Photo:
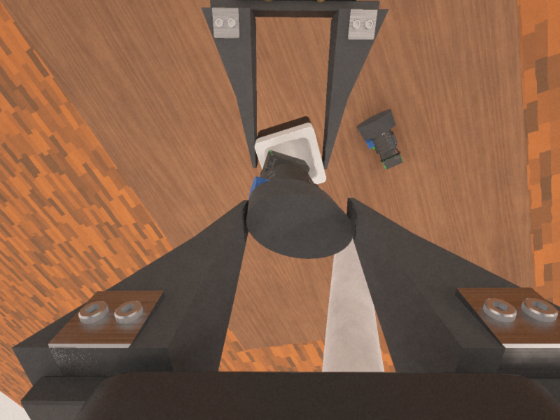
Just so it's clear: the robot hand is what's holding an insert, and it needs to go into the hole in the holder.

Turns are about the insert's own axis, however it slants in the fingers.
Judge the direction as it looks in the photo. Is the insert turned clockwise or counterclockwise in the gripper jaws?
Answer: Clockwise
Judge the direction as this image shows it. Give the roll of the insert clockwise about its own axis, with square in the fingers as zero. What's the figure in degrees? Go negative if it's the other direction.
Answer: 21
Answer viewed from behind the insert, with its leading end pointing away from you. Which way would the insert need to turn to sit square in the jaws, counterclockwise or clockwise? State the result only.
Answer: Counterclockwise
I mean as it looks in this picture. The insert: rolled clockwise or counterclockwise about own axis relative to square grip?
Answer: Clockwise
